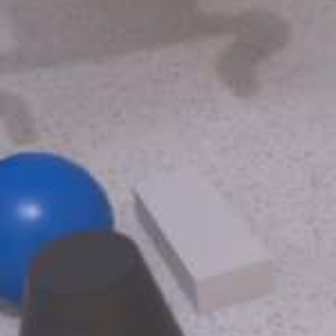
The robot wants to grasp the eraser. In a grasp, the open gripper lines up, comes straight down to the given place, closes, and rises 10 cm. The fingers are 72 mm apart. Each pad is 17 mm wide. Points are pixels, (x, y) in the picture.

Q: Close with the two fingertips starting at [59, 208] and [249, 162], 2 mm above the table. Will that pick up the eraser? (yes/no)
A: no
